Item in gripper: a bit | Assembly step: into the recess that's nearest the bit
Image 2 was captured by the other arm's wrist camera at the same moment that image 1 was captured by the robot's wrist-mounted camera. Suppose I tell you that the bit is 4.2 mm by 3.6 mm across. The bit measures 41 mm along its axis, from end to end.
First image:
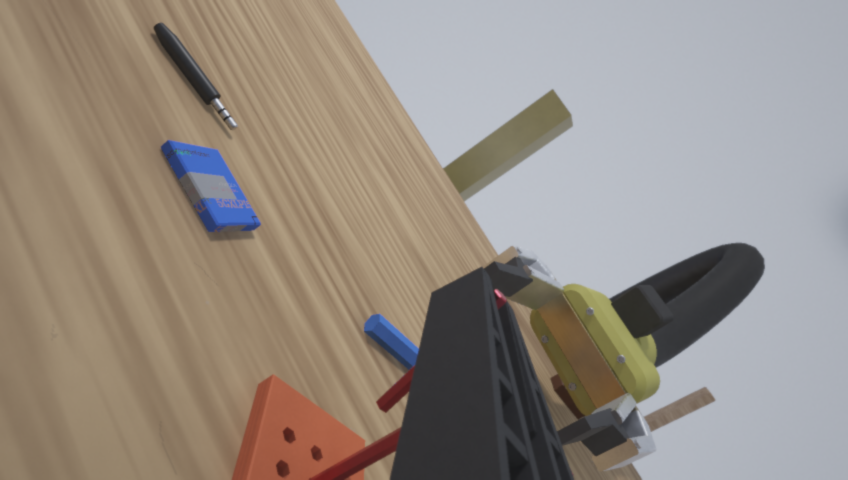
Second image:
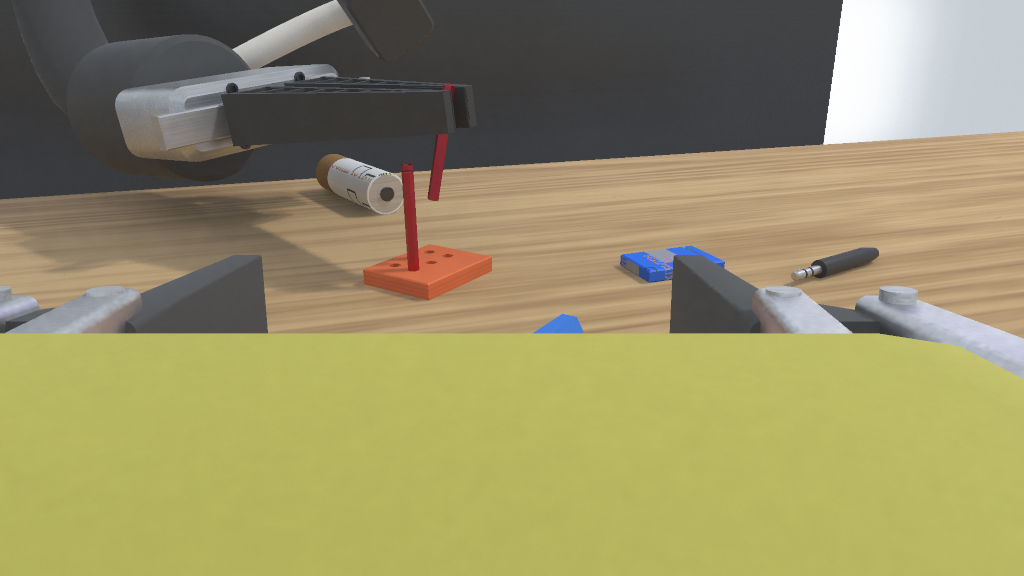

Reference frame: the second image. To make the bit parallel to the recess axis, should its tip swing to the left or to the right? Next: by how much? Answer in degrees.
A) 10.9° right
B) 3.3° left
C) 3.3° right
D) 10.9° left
A

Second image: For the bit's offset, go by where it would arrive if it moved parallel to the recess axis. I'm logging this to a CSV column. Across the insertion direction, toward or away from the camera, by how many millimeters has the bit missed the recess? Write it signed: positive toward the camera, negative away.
-1

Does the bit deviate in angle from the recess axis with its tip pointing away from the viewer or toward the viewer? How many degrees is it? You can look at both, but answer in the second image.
Toward, 1.4°
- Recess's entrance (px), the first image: [316, 453]
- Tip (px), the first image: [381, 406]
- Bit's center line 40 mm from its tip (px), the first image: [498, 297]
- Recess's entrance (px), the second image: [431, 262]
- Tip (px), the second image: [432, 199]
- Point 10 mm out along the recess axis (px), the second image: [429, 236]
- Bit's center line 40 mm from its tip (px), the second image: [448, 87]
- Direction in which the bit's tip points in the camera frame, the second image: [-0.17, 0.94, 0.30]
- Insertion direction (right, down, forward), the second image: [0.01, 0.94, 0.35]
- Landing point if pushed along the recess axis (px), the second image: [436, 261]
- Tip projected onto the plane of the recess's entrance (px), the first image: [311, 447]

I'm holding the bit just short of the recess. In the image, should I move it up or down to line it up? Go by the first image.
down

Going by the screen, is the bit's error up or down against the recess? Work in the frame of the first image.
The error is up on the screen.
